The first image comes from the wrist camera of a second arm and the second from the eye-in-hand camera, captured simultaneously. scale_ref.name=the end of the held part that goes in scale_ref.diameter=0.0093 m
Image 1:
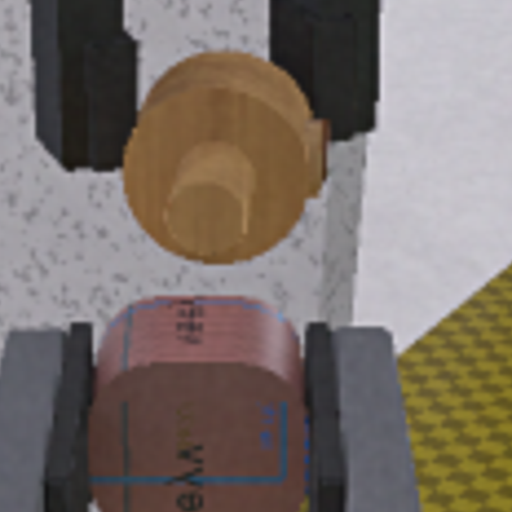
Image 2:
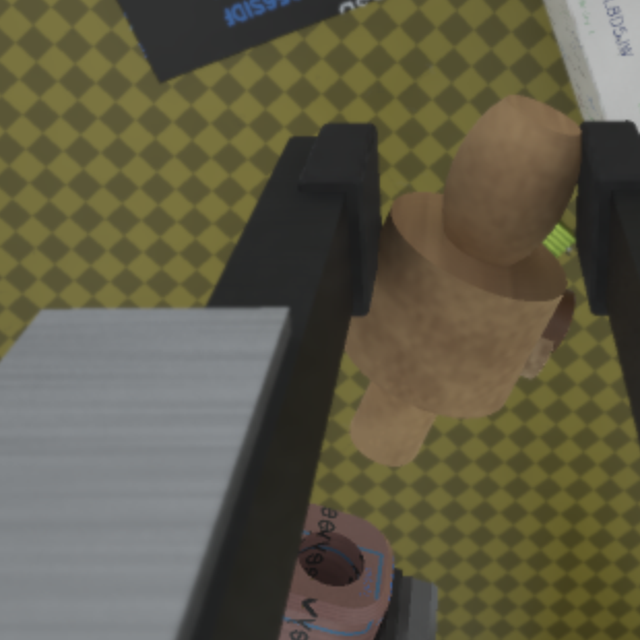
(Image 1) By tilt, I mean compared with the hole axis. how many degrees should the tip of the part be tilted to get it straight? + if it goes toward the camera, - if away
-2°
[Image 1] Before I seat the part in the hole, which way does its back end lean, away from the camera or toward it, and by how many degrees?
Away from the camera, by 2 degrees.
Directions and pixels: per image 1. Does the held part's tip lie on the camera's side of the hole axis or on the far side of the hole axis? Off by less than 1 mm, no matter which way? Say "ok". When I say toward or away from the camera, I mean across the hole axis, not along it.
Camera's side
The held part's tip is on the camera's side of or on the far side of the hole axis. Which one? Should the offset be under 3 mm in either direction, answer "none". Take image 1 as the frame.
Camera's side
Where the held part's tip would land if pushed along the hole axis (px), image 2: x=322, y=589
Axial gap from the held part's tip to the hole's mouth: 26.6 mm
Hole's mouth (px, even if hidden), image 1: x=207, y=372
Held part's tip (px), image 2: x=382, y=441
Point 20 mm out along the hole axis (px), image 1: x=209, y=290
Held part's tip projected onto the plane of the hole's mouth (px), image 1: x=203, y=320
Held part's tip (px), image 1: x=206, y=219
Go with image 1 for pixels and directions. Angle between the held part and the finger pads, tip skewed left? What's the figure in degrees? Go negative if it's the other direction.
+25
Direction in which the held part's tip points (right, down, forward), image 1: [-0.07, 0.45, -0.89]
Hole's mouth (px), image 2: x=331, y=557
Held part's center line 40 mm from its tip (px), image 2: x=514, y=174
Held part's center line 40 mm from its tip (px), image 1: x=230, y=112
